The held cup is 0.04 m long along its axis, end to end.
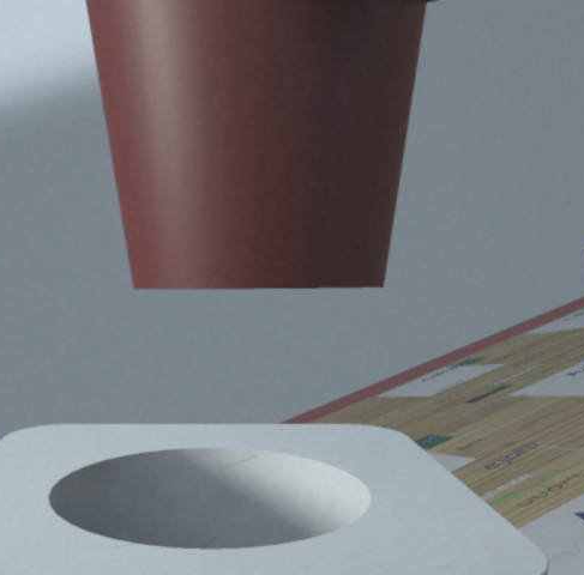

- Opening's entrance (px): (209, 487)
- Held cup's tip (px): (256, 288)
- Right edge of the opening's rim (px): (368, 489)
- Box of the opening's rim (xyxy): [49, 448, 370, 548]
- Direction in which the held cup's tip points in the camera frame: [0.01, 1.00, 0.00]
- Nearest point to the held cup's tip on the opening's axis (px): (209, 286)
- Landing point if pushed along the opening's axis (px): (256, 509)

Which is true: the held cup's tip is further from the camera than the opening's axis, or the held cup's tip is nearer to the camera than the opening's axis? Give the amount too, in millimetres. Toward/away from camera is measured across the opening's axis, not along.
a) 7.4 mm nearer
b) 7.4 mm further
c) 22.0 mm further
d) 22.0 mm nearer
a

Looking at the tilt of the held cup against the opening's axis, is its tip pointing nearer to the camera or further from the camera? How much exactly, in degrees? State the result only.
Nearer, 2°

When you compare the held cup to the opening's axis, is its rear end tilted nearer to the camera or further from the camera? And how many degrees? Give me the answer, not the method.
Further, 2°
